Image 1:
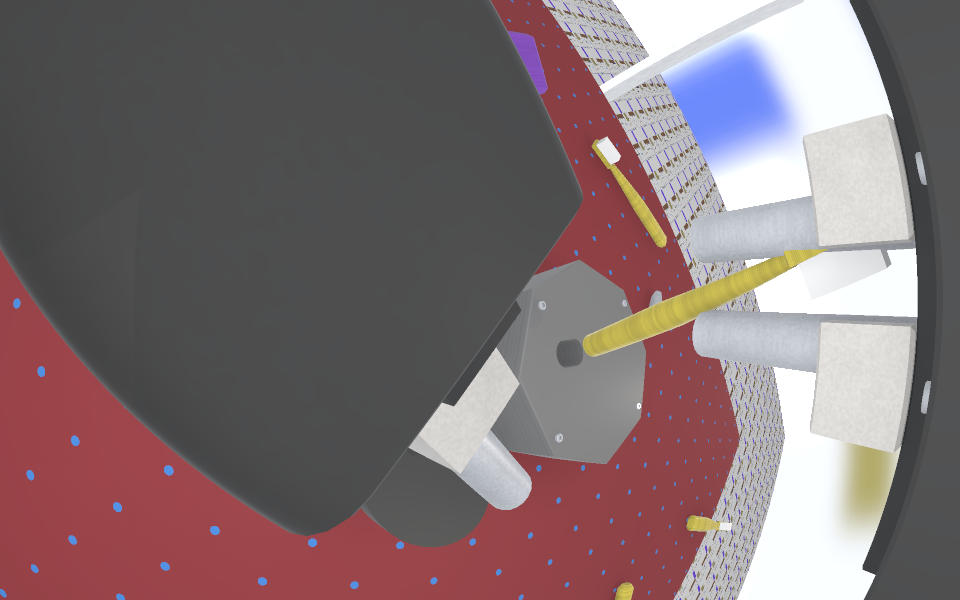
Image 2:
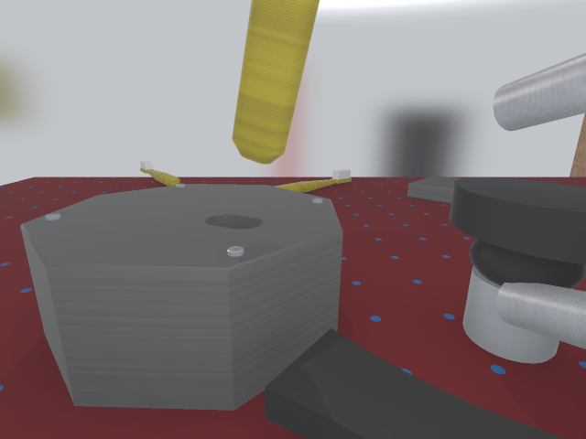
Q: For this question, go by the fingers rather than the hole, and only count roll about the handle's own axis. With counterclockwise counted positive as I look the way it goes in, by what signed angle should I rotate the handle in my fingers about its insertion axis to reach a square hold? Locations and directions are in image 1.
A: -8.1°
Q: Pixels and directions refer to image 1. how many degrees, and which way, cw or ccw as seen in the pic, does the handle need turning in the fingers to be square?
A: 8.1° cw
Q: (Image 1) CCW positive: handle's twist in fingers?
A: +8.1°
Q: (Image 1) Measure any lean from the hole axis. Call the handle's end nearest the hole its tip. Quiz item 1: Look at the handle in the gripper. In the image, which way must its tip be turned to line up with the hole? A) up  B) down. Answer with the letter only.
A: A
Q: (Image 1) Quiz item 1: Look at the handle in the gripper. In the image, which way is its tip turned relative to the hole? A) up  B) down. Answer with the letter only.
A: B
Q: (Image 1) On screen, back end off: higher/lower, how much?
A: Higher, 7.5°
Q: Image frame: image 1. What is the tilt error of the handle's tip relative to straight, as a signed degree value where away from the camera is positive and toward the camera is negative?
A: +17.3°
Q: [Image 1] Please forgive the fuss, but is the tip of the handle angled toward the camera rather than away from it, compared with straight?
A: No
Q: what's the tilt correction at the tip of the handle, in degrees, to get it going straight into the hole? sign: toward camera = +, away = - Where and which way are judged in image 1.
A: +17.3°
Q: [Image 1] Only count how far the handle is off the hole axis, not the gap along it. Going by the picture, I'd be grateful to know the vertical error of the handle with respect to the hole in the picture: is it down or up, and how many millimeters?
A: Up, 2 mm
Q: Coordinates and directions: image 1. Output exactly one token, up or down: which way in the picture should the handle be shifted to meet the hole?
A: down
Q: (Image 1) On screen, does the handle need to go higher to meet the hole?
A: No
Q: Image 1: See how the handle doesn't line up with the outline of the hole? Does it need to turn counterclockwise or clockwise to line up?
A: clockwise
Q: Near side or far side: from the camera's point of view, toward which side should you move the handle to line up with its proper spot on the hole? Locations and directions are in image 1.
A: Far side
